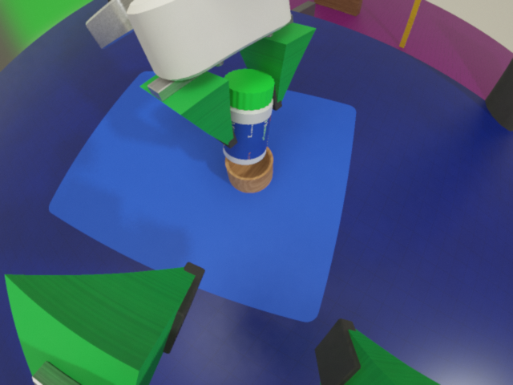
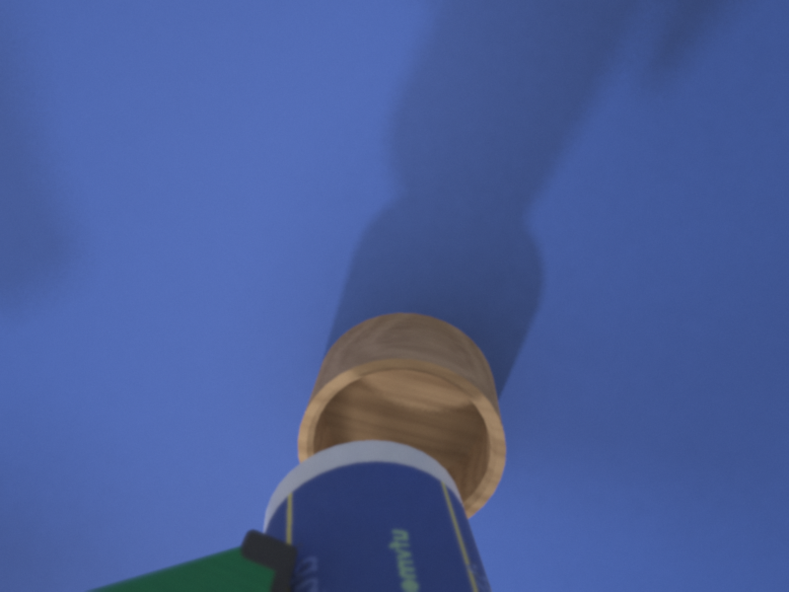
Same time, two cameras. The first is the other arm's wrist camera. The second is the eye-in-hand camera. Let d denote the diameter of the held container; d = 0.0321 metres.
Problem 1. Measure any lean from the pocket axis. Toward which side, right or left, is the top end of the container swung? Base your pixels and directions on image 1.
right

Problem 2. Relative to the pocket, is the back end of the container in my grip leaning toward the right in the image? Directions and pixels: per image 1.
Yes

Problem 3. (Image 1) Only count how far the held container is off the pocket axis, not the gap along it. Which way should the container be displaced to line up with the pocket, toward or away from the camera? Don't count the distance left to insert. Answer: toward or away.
away

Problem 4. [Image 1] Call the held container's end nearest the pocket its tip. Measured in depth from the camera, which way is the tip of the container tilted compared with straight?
Toward the camera

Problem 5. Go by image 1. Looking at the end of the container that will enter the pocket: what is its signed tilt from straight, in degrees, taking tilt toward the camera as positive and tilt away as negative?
8°

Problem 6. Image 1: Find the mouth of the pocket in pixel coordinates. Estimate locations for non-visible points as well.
(249, 159)

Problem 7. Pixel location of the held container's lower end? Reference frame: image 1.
(244, 150)

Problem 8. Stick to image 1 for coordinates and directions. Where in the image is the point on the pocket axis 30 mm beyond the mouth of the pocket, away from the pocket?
(246, 136)

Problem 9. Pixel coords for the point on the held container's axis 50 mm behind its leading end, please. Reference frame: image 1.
(247, 94)

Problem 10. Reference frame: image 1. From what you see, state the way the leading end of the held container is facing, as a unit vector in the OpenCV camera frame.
[-0.09, 0.59, 0.80]

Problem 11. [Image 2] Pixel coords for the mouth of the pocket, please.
(401, 453)

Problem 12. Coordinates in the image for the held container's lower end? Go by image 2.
(363, 515)

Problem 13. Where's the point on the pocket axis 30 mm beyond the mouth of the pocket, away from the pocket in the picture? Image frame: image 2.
(392, 567)

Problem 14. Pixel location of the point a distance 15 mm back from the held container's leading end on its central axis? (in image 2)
(372, 586)

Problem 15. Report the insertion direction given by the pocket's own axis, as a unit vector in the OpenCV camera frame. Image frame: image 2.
[0.05, -0.34, 0.94]

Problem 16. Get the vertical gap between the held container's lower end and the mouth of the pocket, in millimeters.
18.8 mm

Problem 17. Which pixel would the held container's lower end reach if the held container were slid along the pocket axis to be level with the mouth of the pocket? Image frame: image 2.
(372, 450)

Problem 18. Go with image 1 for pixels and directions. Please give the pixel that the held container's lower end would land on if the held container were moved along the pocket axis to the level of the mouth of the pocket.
(246, 164)

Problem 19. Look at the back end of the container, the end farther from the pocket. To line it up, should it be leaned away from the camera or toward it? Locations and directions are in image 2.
Toward it

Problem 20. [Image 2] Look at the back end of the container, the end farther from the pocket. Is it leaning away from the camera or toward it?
Away
